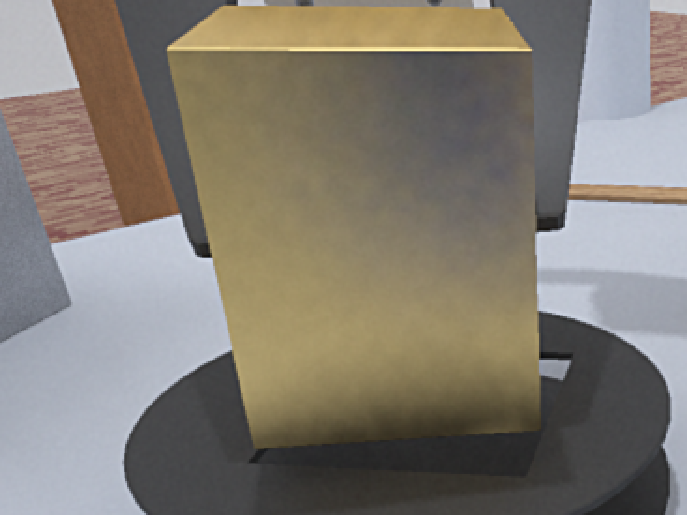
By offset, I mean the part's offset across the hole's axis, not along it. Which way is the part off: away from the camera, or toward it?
away
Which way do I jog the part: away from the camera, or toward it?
toward
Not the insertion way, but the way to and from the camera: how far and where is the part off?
5.3 mm too far from the camera
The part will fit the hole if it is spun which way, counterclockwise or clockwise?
clockwise
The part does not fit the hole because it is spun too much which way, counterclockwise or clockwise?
counterclockwise
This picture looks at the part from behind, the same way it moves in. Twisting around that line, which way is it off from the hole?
Counterclockwise.
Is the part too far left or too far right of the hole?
left
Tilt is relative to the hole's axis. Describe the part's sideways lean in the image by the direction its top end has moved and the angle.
Right, 3°
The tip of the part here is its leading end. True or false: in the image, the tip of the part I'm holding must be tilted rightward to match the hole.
True
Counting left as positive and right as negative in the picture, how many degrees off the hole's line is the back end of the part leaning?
-3°
